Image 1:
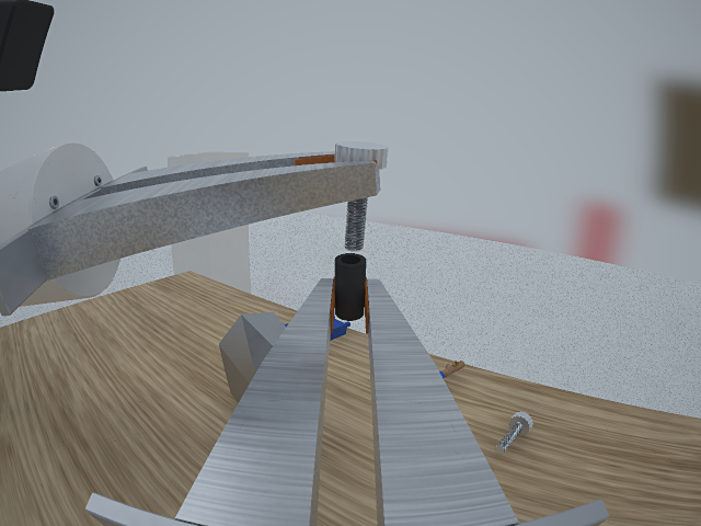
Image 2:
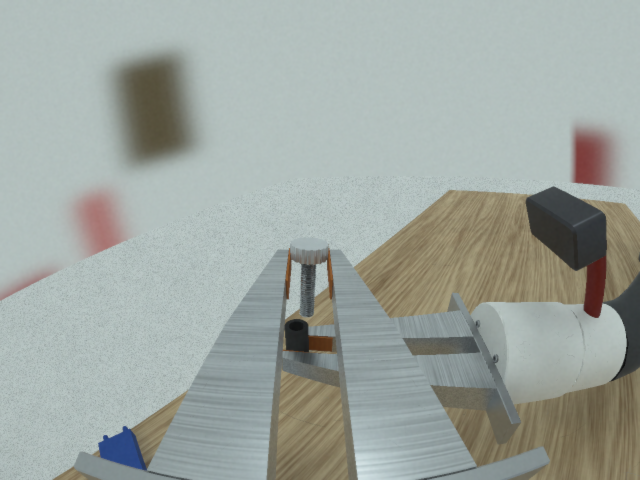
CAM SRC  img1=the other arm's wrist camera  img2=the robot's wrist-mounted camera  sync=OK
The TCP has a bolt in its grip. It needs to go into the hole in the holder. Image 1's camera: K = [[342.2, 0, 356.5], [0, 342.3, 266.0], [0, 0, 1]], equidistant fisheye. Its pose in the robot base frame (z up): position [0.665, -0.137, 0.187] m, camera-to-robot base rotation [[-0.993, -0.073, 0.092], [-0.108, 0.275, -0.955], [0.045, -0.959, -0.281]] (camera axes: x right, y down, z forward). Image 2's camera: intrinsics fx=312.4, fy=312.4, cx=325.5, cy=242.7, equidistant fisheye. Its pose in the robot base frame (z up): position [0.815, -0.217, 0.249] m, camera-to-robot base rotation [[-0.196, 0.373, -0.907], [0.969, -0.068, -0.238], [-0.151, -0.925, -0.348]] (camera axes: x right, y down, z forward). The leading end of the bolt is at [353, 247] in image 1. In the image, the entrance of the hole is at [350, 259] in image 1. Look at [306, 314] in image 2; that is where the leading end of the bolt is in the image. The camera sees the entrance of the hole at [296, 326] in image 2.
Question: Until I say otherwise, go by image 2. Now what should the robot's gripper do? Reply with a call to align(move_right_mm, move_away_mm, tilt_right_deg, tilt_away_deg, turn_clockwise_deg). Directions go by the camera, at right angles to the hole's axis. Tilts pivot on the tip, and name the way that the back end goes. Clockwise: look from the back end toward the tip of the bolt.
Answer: align(-5.8, -0.3, -2, -3, 0)
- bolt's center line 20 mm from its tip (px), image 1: [357, 200]
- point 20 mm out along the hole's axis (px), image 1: [351, 214]
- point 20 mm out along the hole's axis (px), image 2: [295, 296]
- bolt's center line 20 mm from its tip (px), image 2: [308, 281]
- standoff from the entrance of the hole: 8 mm
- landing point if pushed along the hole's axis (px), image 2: [306, 325]
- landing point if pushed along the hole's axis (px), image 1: [353, 265]

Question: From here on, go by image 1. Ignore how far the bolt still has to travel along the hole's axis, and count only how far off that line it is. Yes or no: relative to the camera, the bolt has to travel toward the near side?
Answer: No

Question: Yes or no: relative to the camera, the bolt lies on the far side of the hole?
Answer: No
